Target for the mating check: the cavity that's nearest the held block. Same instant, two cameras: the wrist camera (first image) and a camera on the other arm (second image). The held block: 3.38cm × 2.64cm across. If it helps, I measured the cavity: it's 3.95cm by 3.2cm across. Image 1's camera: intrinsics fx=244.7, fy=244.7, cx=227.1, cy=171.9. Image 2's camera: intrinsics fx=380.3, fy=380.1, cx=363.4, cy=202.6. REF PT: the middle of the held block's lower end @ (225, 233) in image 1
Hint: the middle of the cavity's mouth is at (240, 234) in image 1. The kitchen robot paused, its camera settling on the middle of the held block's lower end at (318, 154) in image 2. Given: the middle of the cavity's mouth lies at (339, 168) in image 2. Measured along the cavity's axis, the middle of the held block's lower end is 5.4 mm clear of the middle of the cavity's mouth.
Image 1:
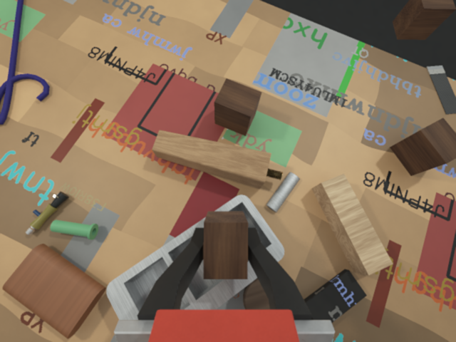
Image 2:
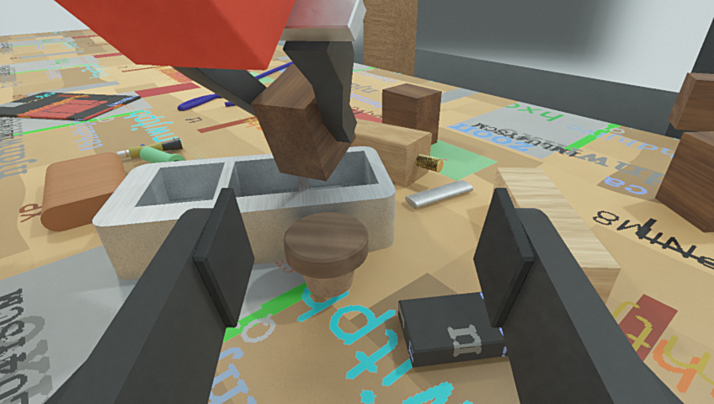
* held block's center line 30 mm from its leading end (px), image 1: (225, 246)
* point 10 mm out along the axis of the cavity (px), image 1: (241, 233)
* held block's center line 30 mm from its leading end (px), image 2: (302, 102)
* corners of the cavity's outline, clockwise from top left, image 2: (305, 155), (364, 150), (379, 183), (309, 190)
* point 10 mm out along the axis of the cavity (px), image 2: (338, 149)
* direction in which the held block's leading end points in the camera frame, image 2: [0.15, 0.68, 0.71]
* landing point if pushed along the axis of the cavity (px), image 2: (319, 164)
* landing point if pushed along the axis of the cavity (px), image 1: (225, 233)
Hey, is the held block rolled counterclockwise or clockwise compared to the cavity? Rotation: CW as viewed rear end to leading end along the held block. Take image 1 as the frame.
clockwise
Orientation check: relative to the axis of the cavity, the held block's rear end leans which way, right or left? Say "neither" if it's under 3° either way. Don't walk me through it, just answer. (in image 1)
neither
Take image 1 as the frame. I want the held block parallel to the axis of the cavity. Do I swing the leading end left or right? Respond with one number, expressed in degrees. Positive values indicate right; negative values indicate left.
-1
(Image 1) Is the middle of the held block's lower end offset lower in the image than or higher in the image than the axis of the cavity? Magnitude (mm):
higher, 0.2 mm
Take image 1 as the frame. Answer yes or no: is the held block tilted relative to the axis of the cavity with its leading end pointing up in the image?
yes
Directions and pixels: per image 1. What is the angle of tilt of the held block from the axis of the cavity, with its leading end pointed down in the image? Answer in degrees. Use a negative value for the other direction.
-17
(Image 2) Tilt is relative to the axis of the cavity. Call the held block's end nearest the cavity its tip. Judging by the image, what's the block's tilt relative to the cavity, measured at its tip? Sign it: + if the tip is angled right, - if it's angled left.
10°
